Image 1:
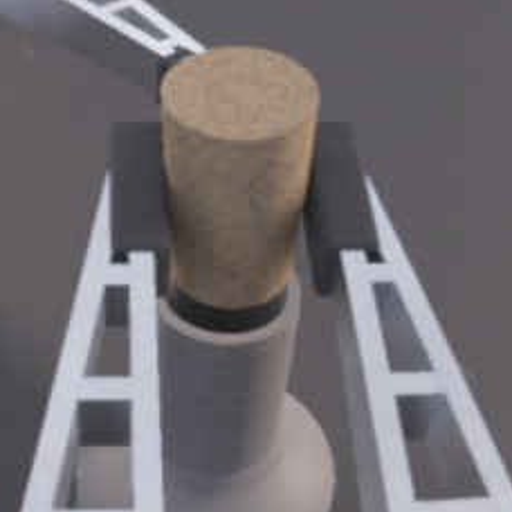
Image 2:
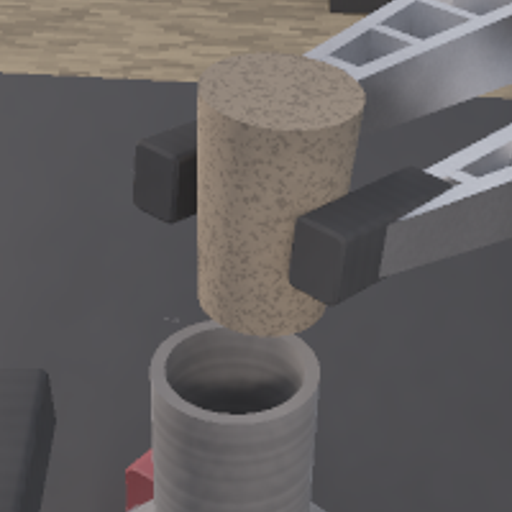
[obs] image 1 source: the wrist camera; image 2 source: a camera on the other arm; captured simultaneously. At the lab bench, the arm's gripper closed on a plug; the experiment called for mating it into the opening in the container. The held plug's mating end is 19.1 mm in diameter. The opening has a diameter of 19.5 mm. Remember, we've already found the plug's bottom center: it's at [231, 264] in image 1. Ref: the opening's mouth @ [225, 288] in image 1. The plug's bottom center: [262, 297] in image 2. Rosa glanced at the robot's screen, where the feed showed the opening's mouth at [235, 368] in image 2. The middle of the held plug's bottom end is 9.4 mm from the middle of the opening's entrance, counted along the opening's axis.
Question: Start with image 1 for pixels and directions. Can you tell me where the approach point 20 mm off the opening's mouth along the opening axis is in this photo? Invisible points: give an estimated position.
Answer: [235, 185]

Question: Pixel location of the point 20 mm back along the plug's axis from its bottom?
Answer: [236, 156]

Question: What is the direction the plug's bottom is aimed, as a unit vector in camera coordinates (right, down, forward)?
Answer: [0.03, 0.78, 0.63]

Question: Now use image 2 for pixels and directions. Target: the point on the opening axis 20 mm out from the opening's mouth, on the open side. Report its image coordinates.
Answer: [238, 246]

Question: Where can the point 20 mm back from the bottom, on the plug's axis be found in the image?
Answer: [274, 168]

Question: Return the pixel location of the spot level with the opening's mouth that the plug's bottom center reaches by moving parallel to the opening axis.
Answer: [260, 353]

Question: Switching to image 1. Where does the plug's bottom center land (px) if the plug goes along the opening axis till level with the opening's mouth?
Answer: [226, 311]

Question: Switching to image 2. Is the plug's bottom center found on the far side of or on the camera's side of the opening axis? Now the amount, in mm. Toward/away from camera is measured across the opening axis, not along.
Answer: 3.7 mm to the far side

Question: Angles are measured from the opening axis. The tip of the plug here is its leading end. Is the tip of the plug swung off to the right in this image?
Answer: No.

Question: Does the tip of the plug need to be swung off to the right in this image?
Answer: Yes.
